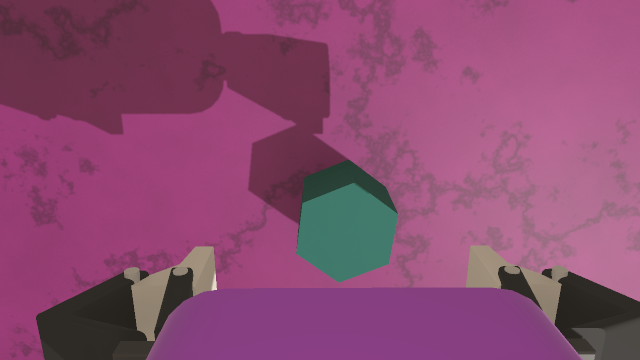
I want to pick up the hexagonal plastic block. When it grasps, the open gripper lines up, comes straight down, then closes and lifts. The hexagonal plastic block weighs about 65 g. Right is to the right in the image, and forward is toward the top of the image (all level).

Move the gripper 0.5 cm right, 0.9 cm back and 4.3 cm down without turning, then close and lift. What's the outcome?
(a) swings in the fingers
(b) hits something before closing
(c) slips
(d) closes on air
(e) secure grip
d
